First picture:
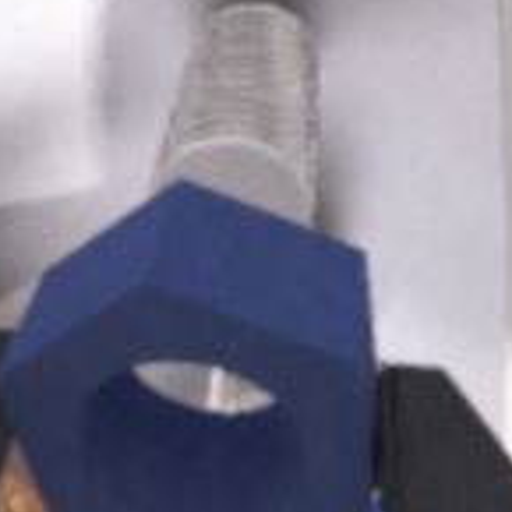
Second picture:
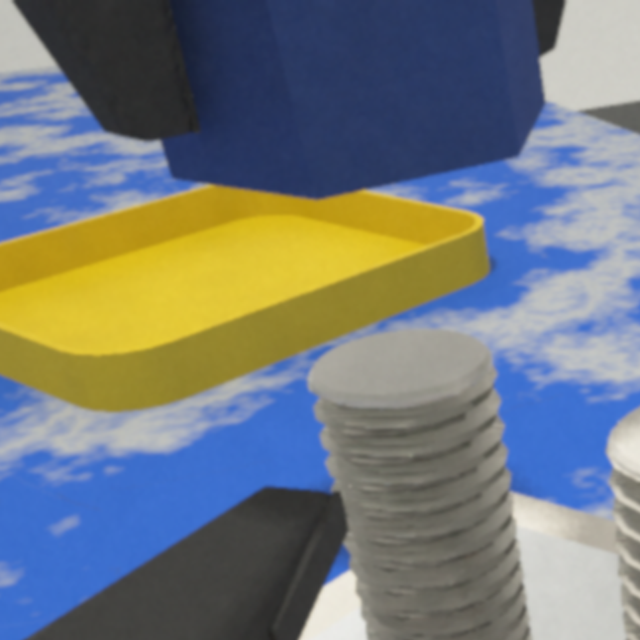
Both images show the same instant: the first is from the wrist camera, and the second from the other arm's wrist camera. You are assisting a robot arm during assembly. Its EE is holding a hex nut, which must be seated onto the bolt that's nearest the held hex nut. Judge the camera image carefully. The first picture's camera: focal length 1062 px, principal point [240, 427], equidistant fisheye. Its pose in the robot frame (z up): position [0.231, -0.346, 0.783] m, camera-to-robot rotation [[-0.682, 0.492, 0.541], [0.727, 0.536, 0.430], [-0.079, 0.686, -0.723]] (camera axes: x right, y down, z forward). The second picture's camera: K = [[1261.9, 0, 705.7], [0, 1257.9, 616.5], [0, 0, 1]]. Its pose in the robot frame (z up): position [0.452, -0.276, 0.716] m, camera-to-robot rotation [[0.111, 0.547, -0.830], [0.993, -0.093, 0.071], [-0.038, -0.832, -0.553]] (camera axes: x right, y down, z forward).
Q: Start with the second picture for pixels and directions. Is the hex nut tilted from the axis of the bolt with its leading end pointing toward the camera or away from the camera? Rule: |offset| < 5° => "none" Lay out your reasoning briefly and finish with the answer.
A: Leading end at [369, 141]
10 mm back along its center line: [349, 48]
If it were straight, that would be at [352, 47]
The difference has a component of 0.4 px toward the camera
At about 1.47 px/mm, that's 0.4 / 1.47 = 0.3 mm
Its tail end leans asin(0.3 / 10) = 2° that way, so its leading end points away from the camera
Answer: none

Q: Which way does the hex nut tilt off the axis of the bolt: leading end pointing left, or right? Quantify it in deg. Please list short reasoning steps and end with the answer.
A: Leading end at [369, 141]
10 mm back along its center line: [349, 48]
If it were straight, that would be at [352, 47]
The difference has a component of 3.6 px left
At about 9.22 px/mm, that's 3.6 / 9.22 = 0.4 mm
Its tail end leans asin(0.4 / 10) = 2° that way, so its leading end points right
Answer: Right, 2°

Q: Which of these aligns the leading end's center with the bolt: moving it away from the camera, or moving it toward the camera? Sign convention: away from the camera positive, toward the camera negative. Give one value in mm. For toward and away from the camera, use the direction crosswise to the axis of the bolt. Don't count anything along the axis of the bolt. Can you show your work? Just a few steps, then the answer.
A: The second picture: leading end at [369, 141], bolt at [400, 359]
The first picture: leading end at [215, 334], bolt at [229, 211]
Let g be the gap along the axis, d the offset away from the second picture's camera, and s the offset to the right in the second picture
s ≈ 1.0 mm
In the second picture it looks 24.9 mm out along the axis: 0.93 g + 0.36 d = 24.9
In the first picture it looks 14.9 mm out along the axis: 0.53 g - 0.76 d + 0.37 s = 14.9
Solving: g = 26.9 mm, d = -0.4 mm
Answer: +0.4

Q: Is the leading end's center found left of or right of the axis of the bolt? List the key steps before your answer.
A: Leading end at [369, 141], bolt at [400, 359]
Gap along the axis ≈ 26.8 mm
Pushed straight on, it lands at [408, 359]
Its miss has a component of 8.0 px right
Scale that way ≈ 8.02 px/mm
Offset = 8.0 / 8.02 = 1.0 mm
Answer: Right
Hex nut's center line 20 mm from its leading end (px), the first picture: [189, 449]
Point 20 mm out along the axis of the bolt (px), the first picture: [215, 295]
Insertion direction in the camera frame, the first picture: [0.08, -0.69, 0.72]
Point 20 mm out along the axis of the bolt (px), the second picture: [371, 200]
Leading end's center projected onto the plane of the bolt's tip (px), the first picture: [234, 216]

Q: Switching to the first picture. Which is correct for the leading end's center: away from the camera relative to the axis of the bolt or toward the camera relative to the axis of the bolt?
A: Away
